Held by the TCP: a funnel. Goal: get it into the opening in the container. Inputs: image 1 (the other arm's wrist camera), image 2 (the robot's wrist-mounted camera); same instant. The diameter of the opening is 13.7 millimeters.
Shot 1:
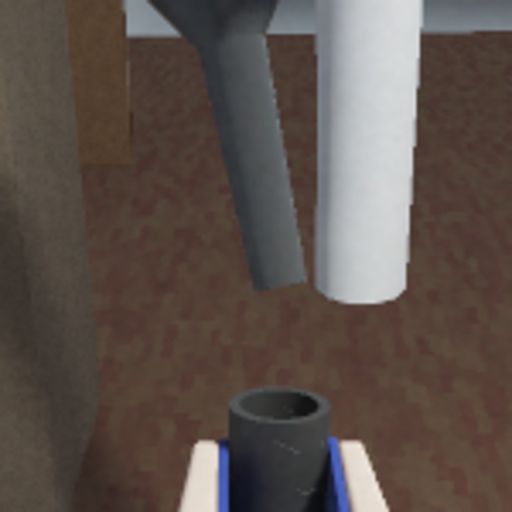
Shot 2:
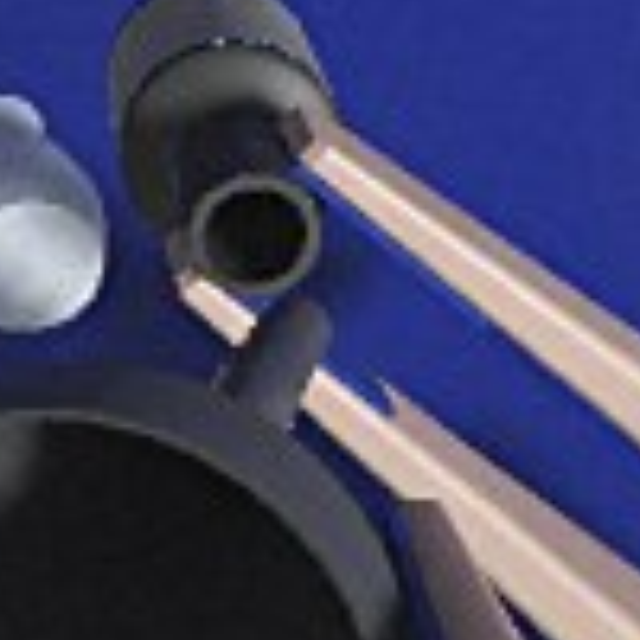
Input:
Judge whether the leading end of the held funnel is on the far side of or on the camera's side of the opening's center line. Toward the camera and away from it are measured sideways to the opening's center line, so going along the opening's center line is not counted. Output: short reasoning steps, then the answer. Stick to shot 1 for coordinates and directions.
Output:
Shot 1: tip at [280, 286], opening at [279, 404]
Shot 2: tip at [294, 328], opening at [254, 236]
Let g be the gap along the axis, d the offset away from shot 1's camera, and s the offset to the right in shot 1
s ≈ -0.4 mm
In shot 1 it looks 18.9 mm out along the axis: 0.93 g + 0.36 d = 18.9
In shot 2 it looks 11.9 mm out along the axis: 0.39 g - 0.8 d - 0.45 s = 11.9
Solving: g = 21.9 mm, d = -4.0 mm
Final answer: camera's side
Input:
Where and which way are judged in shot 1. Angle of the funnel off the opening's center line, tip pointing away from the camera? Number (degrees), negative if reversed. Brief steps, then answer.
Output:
If it were straight, the funnel would be seen about 76° from end-on
It's seen about 90° from end-on
Its tail end leans 90 - 76 = 14° away from the camera, so its tip points towards the camera
Final answer: -14
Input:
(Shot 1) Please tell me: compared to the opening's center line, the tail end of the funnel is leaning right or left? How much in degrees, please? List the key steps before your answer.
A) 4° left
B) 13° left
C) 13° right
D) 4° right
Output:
Tip at [280, 286]
30 mm back along its center line: [243, 102]
If it were straight, that would be at [285, 96]
The difference has a component of 42.8 px left
At about 6.4 px/mm, that's 42.8 / 6.4 = 6.7 mm
Its tail end leans asin(6.7 / 30) = 13° that way, so its tip points right
Final answer: B
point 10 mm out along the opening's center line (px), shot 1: [281, 348]
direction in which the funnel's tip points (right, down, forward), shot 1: [0.20, 0.98, 0.03]
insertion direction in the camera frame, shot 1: [-0.01, 0.95, 0.30]
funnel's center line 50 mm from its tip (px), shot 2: [183, 518]
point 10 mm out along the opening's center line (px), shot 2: [263, 266]
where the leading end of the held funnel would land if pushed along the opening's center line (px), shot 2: [274, 259]
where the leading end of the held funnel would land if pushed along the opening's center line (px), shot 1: [277, 413]
